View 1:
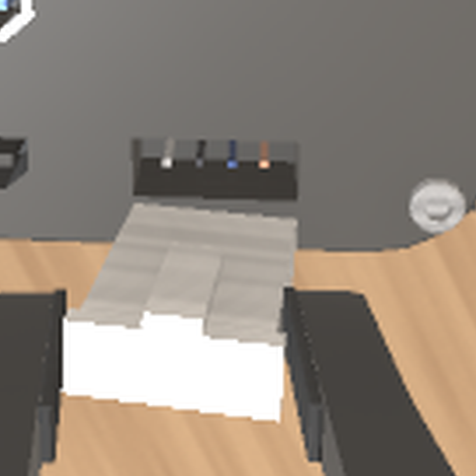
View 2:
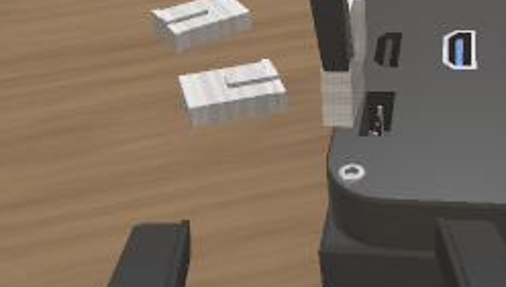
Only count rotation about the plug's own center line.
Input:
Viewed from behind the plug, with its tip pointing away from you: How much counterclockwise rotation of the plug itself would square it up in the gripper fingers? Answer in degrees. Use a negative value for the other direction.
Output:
2.0
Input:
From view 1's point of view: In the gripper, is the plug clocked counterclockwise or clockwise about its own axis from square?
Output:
Clockwise
